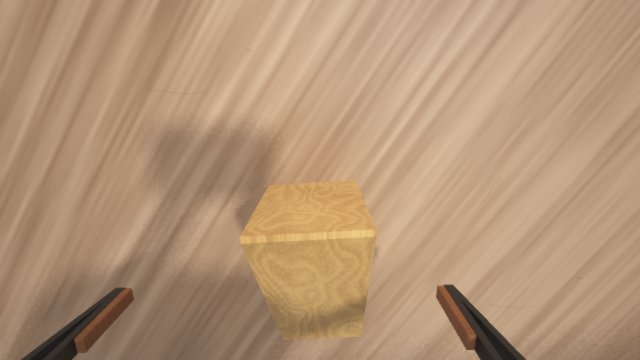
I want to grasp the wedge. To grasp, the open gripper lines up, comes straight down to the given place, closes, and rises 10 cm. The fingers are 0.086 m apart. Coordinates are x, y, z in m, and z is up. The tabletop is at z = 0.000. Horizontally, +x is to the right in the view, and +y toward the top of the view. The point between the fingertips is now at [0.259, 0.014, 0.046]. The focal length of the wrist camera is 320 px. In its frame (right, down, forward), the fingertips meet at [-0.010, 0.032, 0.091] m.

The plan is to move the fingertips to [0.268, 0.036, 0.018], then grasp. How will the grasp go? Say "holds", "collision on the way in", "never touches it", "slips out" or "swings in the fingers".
slips out

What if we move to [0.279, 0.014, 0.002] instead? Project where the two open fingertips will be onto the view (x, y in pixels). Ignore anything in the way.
[239, 230] and [445, 228]

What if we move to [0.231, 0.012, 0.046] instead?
[37, 299] and [337, 297]
